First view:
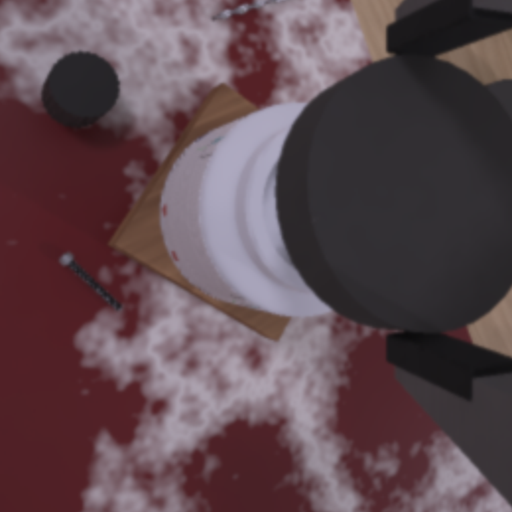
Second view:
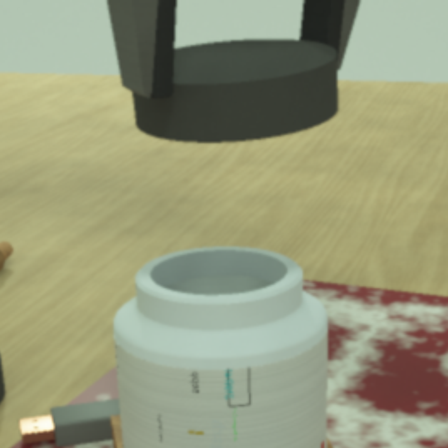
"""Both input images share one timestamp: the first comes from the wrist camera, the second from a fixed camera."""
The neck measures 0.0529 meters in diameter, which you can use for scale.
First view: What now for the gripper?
Tilt the gripped lid's rear end 4° toward the bottom of the picture, pivoting on its leading end. Shift the gripped lid 10.1 mm to the far side. Then push it straight on.
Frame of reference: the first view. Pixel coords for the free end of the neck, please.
(329, 206)
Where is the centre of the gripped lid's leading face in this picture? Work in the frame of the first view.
(392, 199)
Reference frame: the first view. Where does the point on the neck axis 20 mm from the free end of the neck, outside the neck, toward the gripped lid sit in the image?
(363, 204)
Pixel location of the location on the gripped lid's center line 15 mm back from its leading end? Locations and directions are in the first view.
(431, 191)
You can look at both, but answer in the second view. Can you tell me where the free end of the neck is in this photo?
(218, 271)
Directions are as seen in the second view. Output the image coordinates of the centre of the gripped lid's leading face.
(237, 114)
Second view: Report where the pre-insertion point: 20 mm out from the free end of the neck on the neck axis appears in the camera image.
(216, 209)
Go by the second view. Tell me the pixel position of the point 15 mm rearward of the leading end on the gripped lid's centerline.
(232, 61)
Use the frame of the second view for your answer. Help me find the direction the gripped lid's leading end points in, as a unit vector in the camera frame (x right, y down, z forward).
[0.07, 0.88, 0.48]
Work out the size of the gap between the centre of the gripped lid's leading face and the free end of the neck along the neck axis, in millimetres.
49.9 mm
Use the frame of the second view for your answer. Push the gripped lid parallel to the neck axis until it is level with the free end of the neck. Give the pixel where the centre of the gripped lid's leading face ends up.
(241, 278)
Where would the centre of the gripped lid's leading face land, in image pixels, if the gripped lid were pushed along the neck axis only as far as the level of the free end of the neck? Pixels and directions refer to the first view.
(299, 207)
